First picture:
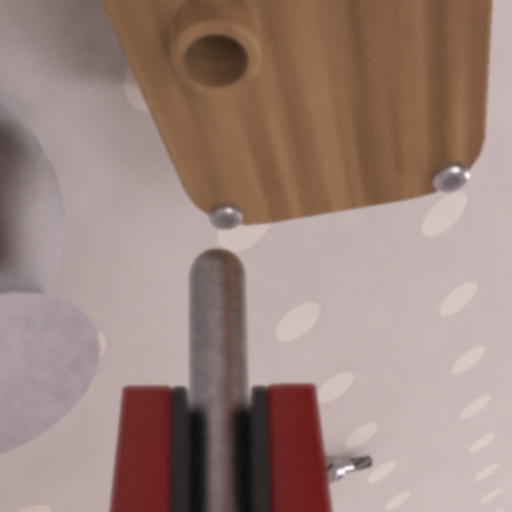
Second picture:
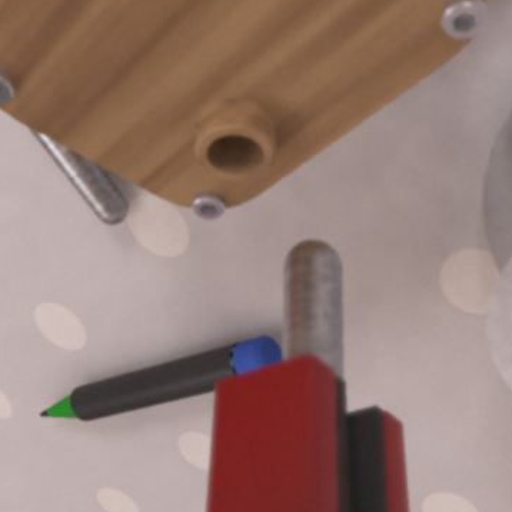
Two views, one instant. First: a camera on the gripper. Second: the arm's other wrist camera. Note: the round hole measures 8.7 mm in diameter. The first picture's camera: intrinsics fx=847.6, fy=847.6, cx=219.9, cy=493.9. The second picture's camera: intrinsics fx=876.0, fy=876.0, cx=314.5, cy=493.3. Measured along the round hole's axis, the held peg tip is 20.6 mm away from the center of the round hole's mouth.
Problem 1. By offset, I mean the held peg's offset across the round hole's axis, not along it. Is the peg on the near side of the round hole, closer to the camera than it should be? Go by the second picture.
Yes

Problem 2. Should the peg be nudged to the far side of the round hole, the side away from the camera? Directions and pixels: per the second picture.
Yes

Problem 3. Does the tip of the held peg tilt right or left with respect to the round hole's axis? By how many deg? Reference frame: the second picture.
right, 0.1 deg

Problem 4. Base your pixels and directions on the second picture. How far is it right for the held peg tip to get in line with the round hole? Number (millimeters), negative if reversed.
-11.1

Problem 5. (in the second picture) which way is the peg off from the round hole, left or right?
right

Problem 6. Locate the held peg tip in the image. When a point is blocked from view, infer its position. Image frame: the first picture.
[217, 253]

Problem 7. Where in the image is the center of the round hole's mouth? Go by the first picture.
[215, 62]

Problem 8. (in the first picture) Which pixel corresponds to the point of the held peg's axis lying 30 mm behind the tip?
[220, 452]

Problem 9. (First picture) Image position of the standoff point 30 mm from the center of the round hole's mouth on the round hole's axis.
[218, 253]

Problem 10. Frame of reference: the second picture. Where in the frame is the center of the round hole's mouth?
[235, 155]

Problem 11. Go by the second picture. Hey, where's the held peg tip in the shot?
[312, 245]

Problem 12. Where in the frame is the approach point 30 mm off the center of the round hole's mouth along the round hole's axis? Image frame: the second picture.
[230, 332]

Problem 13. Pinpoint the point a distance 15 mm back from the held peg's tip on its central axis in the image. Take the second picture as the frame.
[313, 344]

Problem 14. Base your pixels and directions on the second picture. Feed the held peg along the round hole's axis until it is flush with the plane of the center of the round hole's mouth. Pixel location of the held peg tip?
[312, 122]

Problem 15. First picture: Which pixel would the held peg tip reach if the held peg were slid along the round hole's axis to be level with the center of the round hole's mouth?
[215, 135]
